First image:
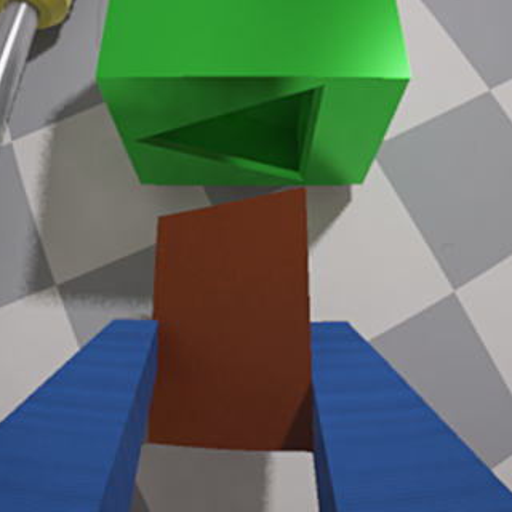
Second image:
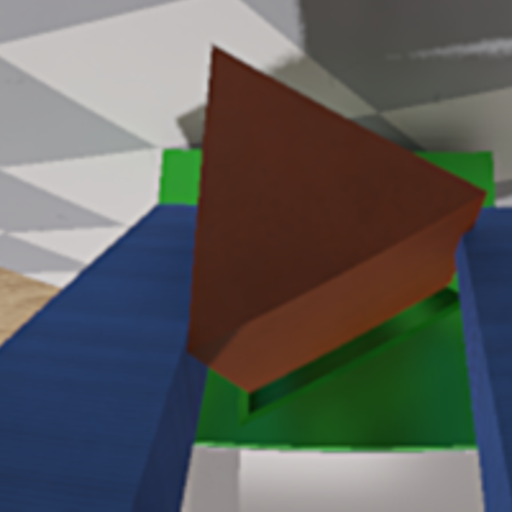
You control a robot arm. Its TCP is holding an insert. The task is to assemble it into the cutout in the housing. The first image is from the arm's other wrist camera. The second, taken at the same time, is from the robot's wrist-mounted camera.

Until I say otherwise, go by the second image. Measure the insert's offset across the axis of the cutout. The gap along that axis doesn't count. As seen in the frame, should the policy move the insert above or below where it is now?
Above
